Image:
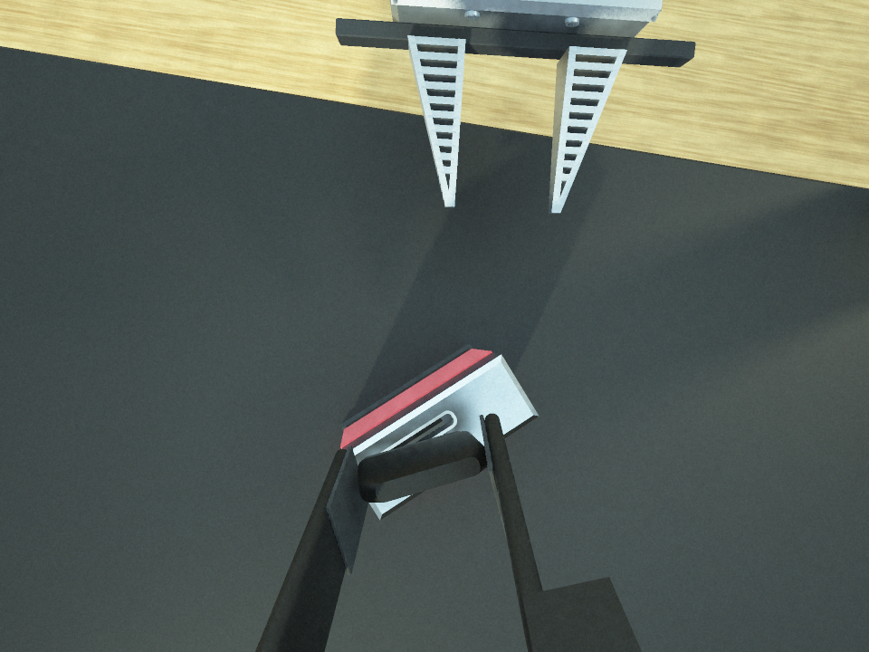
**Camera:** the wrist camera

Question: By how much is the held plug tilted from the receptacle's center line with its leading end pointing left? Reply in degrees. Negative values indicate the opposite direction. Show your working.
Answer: Leading end at [413, 449]
30 mm back along its center line: [425, 472]
If it were straight, that would be at [422, 469]
The difference has a component of 2.6 px right
At about 3.47 px/mm, that's 2.6 / 3.47 = 0.7 mm
Its rear end leans asin(0.7 / 30) = 1° that way, so its leading end points left
Answer: 1
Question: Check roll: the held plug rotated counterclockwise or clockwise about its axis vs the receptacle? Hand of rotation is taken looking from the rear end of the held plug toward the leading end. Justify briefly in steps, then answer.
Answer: Across its leading end, its midline runs from [364, 463] to [462, 435]
Matched to the receptacle, that would run from [370, 477] to [456, 421]
So it's rolled about 17° clockwise
Answer: Clockwise
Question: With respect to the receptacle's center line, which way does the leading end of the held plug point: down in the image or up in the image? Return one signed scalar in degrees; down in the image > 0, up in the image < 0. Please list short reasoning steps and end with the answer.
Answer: Leading end at [413, 449]
30 mm back along its center line: [425, 472]
If it were straight, that would be at [422, 469]
The difference has a component of 3.2 px down in the image
At about 3.5 px/mm, that's 3.2 / 3.5 = 0.9 mm
Its rear end leans asin(0.9 / 30) = 2° that way, so its leading end points up in the image
Answer: -2
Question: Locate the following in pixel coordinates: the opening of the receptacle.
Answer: [411, 443]
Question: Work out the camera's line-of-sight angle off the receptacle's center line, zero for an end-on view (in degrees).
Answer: 11
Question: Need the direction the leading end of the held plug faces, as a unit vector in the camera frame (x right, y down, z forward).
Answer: [-0.14, -0.01, 0.99]
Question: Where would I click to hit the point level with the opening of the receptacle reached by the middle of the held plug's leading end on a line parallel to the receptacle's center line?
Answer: [411, 443]
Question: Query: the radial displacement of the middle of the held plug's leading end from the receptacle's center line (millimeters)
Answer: 0.1
